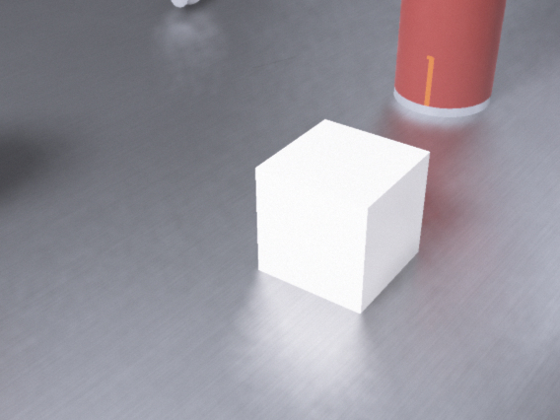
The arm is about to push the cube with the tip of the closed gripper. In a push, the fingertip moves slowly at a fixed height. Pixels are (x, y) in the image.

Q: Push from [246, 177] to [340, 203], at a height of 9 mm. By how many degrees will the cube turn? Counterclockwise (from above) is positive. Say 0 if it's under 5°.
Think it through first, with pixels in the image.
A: In the image, it goes mostly right.
The center of mass is at [342, 212]. Projected to the push's height, it's at [340, 242].
The push's line passes above the center of mass.
Pushing right, above the center of mass, turns it clockwise.
Answer: -26
